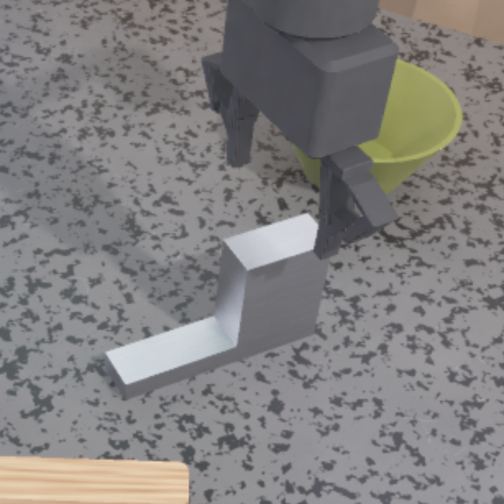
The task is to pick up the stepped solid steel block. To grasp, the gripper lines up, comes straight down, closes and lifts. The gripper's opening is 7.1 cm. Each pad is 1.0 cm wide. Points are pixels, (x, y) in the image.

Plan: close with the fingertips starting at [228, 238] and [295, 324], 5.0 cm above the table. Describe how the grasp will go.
It's held firmly, and lifts cleanly.
